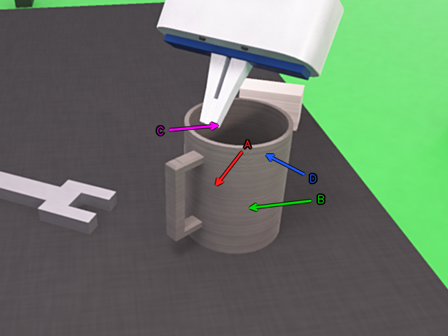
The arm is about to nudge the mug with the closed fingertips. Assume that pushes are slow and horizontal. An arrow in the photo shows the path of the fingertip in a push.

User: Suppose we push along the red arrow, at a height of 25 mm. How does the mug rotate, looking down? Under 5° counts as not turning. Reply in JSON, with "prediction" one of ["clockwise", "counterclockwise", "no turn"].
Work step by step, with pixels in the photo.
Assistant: The push goes from (241, 152) to (216, 184).
In the photo, it goes mostly down.
The center of mass is at (229, 184). Projected to the push's height, it's at (228, 202).
The push's line passes left of the center of mass.
Pushing down, left of the center of mass, turns it counterclockwise.
Answer: {"prediction": "counterclockwise"}
